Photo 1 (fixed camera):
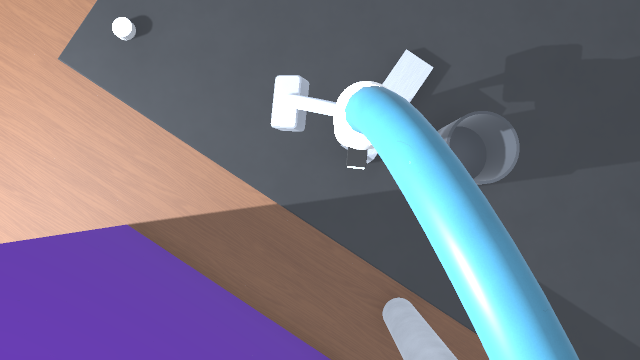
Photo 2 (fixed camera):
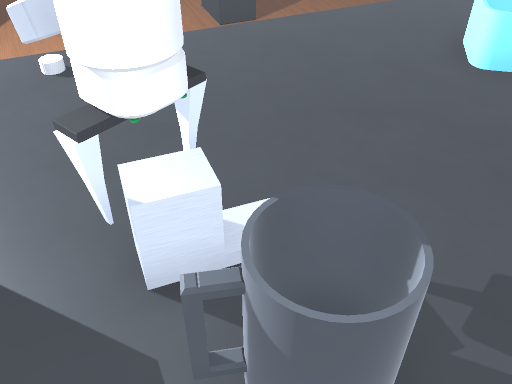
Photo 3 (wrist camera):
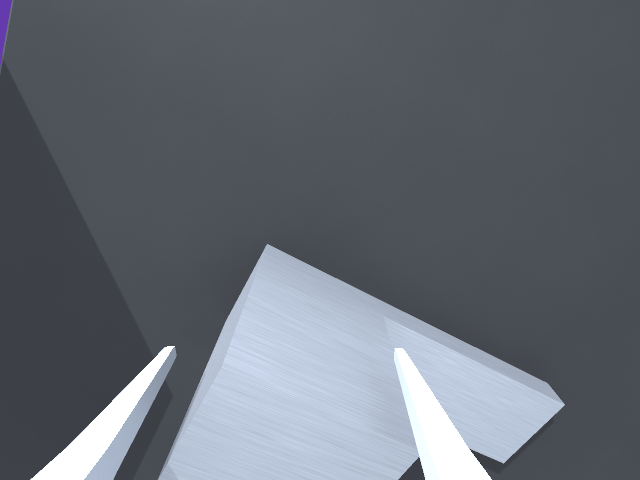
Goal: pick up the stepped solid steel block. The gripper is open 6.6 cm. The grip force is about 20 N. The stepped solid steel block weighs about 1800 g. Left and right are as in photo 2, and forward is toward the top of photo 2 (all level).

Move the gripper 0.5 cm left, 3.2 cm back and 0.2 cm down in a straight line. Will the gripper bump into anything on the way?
Yes
